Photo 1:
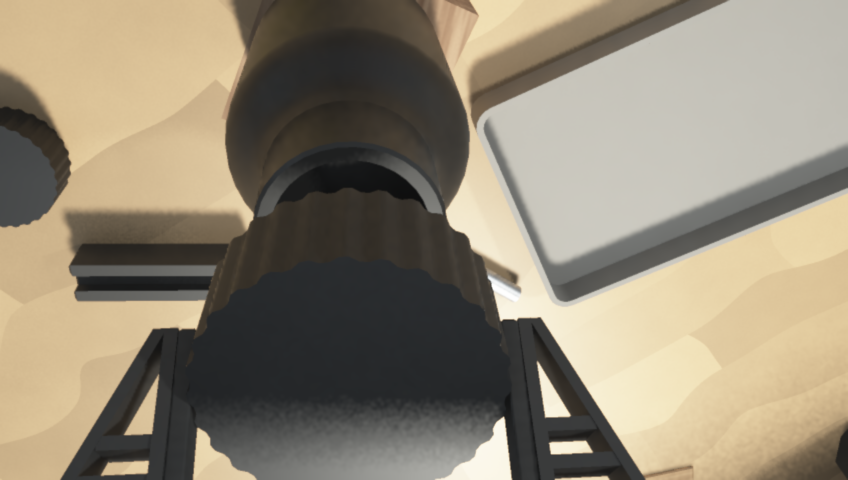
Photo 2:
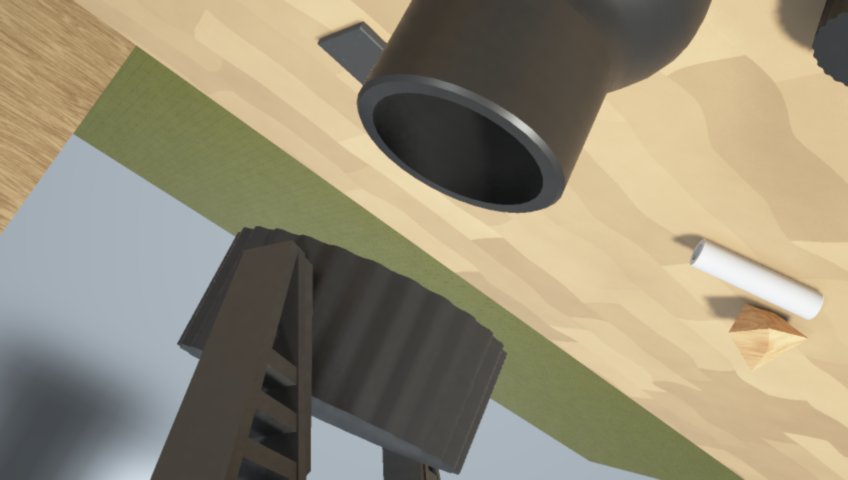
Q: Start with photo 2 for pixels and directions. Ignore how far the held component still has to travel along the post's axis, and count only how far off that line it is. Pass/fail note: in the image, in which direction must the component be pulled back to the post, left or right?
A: Right
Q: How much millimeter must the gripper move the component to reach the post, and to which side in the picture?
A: 1 mm to the right
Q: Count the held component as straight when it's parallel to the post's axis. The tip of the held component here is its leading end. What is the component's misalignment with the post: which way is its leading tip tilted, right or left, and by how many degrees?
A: Left, 2 degrees
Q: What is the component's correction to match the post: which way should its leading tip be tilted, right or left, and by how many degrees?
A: Right, 2 degrees
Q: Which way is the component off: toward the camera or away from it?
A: Away from the camera, 1 mm.
